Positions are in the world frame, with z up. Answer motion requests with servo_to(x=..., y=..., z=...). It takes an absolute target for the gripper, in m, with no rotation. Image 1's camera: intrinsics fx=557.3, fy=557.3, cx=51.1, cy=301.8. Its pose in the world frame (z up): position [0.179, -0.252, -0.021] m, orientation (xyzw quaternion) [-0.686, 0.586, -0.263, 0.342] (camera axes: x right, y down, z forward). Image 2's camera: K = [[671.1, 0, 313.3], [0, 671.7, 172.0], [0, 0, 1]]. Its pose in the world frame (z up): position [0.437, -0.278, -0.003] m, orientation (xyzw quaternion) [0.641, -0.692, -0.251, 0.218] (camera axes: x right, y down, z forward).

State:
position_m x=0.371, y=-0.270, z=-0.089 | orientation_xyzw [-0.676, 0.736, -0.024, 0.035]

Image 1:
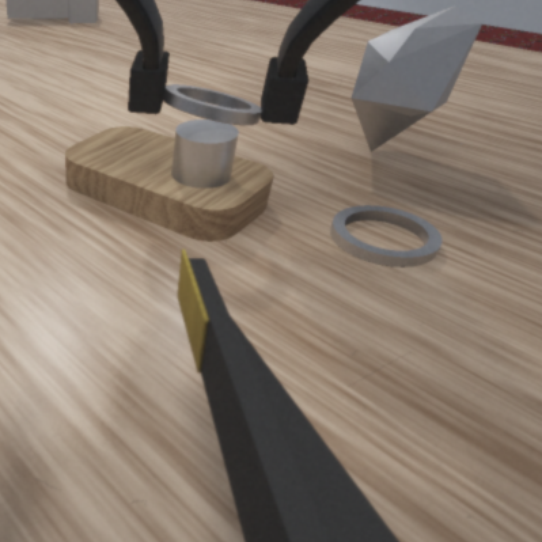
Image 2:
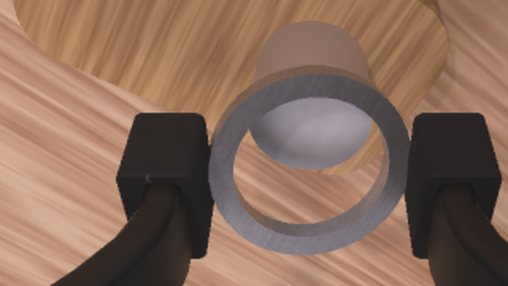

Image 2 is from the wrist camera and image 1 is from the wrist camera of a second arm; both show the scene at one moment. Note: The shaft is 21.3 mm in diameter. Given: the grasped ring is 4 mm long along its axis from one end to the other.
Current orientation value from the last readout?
[-0.676, 0.736, -0.024, 0.035]
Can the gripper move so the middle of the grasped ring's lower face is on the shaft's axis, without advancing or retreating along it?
servo_to(x=0.373, y=-0.270, z=-0.089)
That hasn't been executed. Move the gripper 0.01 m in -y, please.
servo_to(x=0.371, y=-0.280, z=-0.089)
